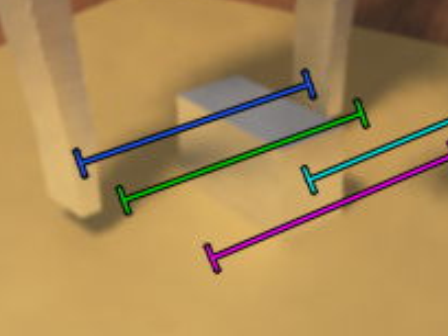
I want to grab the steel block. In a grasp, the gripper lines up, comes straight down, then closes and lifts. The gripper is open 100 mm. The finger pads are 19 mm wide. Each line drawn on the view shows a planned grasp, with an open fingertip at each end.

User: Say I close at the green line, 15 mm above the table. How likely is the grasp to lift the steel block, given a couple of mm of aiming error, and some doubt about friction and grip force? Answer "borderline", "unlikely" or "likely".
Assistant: likely
